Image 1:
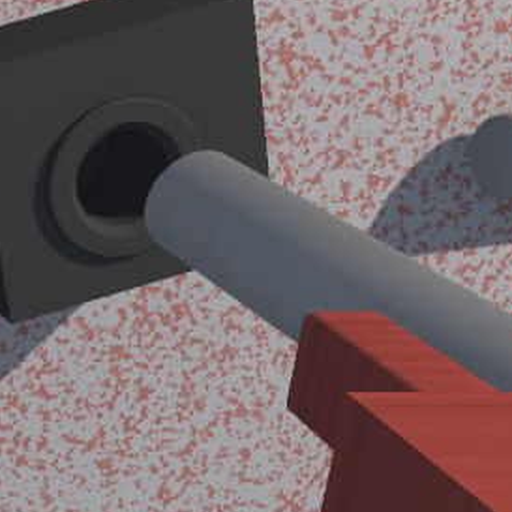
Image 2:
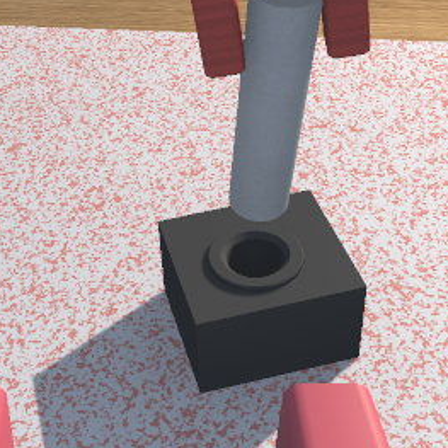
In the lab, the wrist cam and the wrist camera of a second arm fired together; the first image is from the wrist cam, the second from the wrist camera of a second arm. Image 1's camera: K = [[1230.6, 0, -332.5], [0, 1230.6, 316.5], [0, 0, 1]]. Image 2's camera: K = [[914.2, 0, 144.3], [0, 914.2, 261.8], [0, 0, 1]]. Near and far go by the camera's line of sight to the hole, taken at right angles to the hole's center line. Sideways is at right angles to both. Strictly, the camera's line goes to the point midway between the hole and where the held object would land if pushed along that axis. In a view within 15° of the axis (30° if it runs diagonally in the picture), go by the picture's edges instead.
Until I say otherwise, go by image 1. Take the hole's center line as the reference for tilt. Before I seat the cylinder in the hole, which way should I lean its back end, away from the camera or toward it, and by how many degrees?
Toward the camera, by 8 degrees.
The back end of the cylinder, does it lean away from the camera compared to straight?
Yes
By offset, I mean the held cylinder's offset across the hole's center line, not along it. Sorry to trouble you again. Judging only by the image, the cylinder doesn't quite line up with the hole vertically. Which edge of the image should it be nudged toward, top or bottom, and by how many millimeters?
Bottom, 1.1 mm
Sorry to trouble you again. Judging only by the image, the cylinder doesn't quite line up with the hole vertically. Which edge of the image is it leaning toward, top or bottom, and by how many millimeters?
Top, 1.1 mm
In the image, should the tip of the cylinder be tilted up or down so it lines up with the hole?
down
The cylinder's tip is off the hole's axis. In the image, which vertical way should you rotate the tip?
Down
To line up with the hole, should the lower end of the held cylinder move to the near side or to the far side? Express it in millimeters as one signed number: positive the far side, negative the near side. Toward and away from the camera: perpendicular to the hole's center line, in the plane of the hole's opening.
-0.4
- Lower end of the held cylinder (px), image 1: (193, 201)
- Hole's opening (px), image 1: (127, 180)
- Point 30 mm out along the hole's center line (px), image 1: (250, 236)
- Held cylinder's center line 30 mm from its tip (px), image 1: (358, 305)
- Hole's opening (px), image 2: (255, 253)
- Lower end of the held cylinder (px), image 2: (258, 199)
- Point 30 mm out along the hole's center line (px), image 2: (255, 150)
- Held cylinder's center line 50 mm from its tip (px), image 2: (283, 12)
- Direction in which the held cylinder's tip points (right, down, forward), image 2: [0.01, 0.63, 0.78]
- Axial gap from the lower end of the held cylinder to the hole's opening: 15.9 mm
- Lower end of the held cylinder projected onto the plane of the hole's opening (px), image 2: (258, 251)
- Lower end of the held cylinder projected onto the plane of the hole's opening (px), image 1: (133, 174)
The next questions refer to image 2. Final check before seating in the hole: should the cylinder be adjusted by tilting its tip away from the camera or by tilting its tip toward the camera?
It should be adjusted by tilting its tip 8° toward the camera.
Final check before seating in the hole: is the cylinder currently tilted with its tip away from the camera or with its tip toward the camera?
It is tilted with its tip 8° away from the camera.
